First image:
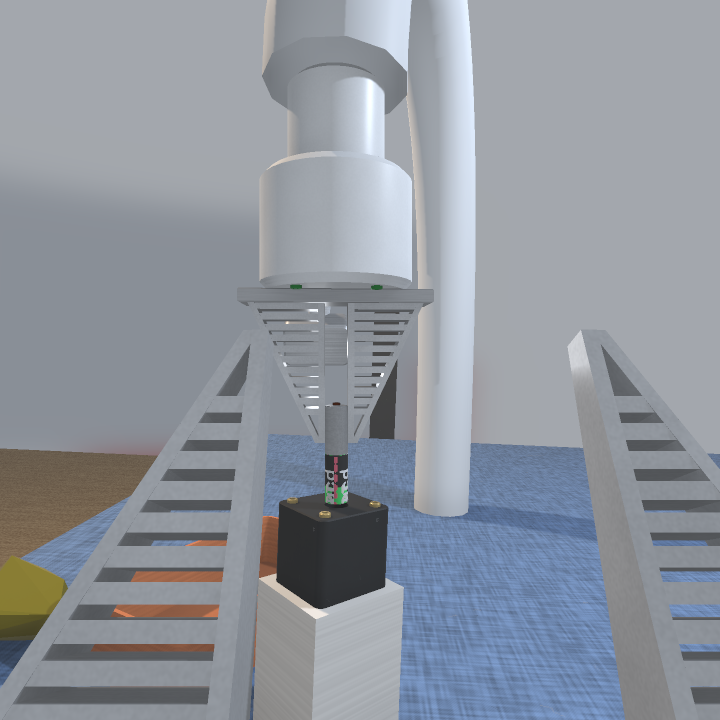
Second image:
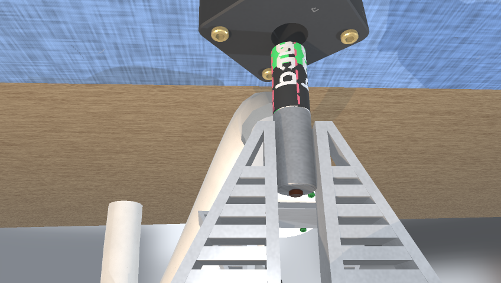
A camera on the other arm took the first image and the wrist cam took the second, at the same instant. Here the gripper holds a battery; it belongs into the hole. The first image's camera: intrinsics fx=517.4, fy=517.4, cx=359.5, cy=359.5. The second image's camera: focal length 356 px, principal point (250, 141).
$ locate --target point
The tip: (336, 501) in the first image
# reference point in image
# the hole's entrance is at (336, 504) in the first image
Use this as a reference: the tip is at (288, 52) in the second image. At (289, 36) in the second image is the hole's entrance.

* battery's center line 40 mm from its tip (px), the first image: (336, 414)
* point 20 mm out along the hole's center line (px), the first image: (338, 461)
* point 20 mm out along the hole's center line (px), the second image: (295, 93)
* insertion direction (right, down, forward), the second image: [-0.04, -0.90, 0.42]
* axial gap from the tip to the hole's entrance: 2.6 mm
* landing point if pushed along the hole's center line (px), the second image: (287, 45)
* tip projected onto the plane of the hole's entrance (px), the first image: (336, 507)

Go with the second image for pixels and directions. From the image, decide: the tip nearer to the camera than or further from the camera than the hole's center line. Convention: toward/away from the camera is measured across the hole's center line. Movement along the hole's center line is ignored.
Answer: further

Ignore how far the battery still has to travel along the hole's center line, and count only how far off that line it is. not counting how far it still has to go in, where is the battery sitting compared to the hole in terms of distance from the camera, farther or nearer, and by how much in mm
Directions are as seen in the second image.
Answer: farther, 4.0 mm

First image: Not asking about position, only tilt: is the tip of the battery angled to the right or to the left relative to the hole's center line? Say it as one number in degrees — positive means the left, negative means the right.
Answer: -2.3

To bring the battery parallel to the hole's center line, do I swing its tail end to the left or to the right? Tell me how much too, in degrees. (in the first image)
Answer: right, 2.3 degrees
